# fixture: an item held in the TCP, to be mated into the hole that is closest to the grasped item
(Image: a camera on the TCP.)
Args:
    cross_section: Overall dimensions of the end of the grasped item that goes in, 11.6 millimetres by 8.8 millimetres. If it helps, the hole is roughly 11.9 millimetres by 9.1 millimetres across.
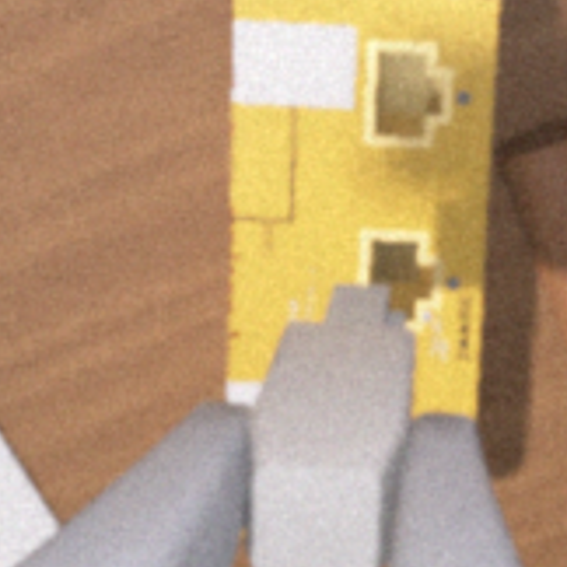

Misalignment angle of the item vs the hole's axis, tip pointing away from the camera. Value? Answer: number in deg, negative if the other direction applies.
0
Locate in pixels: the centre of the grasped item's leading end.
(360, 329)
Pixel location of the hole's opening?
(392, 280)
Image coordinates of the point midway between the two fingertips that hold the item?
(334, 440)
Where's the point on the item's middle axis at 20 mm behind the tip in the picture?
(343, 402)
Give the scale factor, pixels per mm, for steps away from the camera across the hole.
6.9
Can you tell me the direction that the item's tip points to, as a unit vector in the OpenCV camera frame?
[-0.01, -0.19, 0.98]
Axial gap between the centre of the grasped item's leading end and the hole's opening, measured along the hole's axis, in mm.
22 mm
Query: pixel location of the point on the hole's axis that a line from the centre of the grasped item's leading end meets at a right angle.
(381, 343)
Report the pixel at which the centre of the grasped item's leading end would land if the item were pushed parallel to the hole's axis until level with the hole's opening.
(374, 267)
